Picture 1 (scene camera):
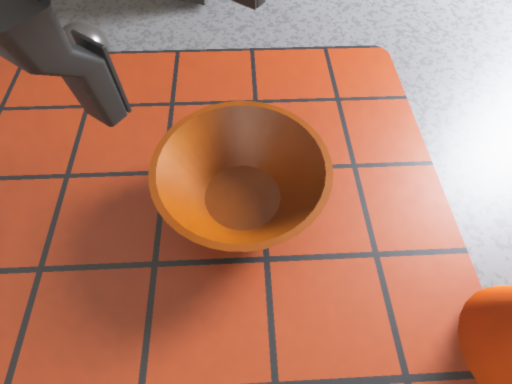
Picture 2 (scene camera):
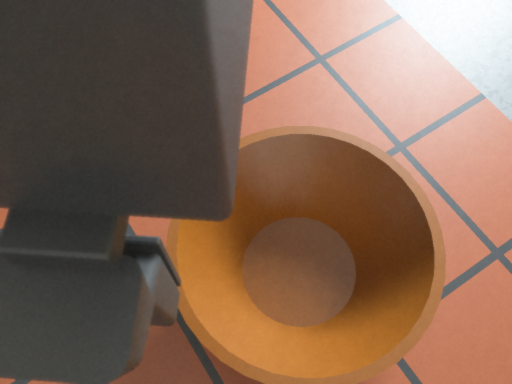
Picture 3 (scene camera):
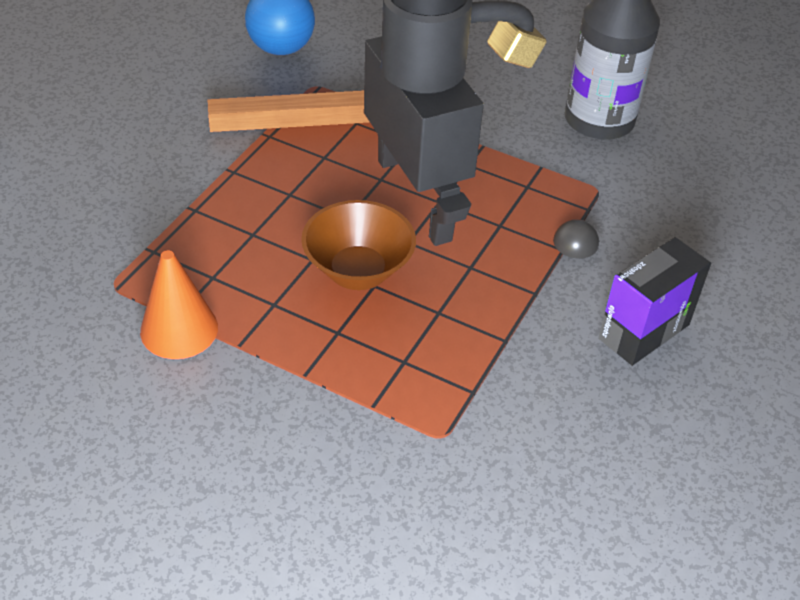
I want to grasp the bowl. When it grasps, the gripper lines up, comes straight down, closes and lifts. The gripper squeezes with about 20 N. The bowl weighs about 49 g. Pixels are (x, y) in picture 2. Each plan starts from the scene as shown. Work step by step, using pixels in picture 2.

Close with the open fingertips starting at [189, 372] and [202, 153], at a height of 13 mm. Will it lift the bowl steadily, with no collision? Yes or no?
Way in: clear.
The fingers overlap it by 20 mm from their tips.
They meet a corner or a slope.
That's too steep for friction to hold.
Answer: No

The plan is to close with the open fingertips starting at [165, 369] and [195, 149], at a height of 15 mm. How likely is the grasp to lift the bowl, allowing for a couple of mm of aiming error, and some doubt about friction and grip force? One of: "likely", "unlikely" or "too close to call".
Way in: clear.
The fingers overlap it by 18 mm from their tips.
They meet a corner or a slope.
That's too steep for friction to hold.
Answer: unlikely
